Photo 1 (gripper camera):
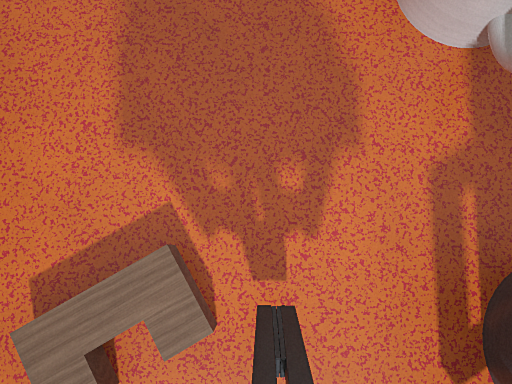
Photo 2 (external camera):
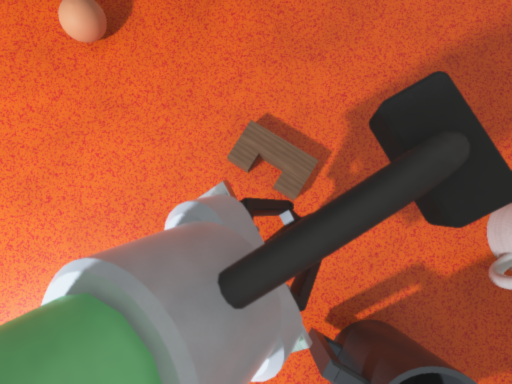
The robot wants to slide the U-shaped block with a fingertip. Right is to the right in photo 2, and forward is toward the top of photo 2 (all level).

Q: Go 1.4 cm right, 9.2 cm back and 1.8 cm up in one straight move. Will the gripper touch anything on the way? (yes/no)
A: yes
